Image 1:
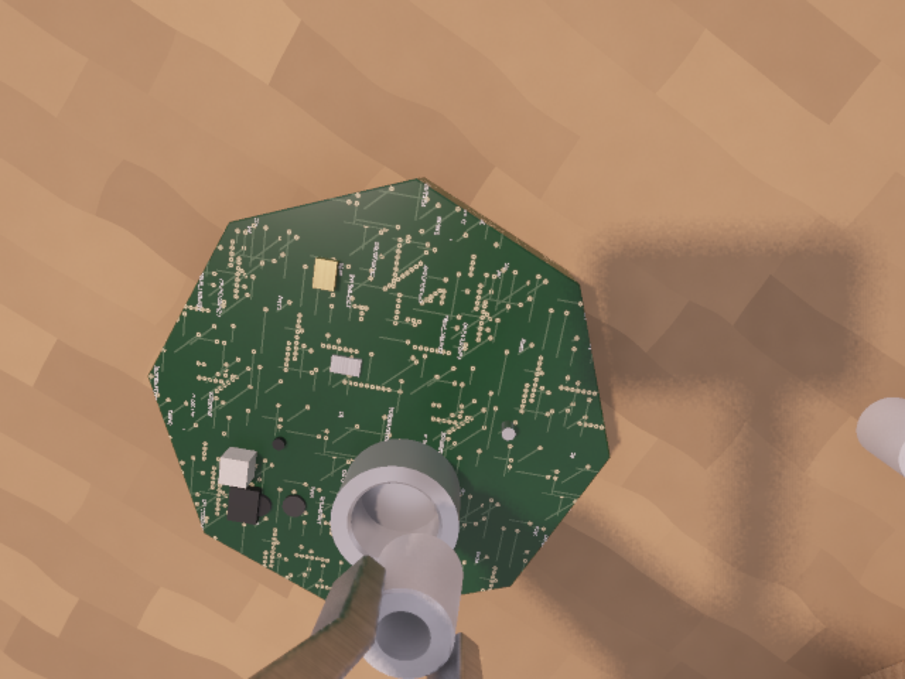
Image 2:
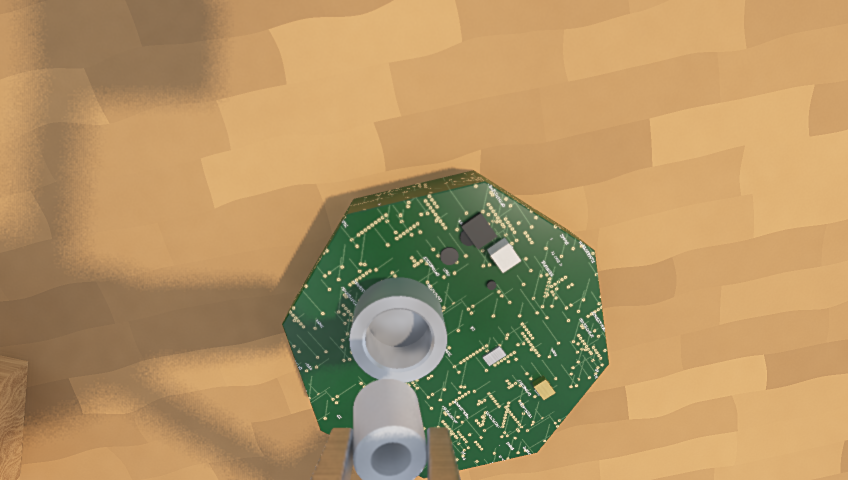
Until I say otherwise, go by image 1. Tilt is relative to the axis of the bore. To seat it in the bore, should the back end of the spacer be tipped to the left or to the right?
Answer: right
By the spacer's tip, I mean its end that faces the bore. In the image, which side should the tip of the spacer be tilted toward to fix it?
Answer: Left
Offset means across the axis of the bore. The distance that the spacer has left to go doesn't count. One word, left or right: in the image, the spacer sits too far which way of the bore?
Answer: right
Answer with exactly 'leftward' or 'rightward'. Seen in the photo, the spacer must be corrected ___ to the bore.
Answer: leftward
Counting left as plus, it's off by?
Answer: -7.5 mm
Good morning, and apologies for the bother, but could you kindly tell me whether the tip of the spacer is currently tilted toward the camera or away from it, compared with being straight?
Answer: Away
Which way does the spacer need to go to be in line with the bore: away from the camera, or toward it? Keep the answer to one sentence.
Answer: It needs to go away from the camera.
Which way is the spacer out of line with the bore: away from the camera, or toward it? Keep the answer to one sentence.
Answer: It is out of line toward the camera.
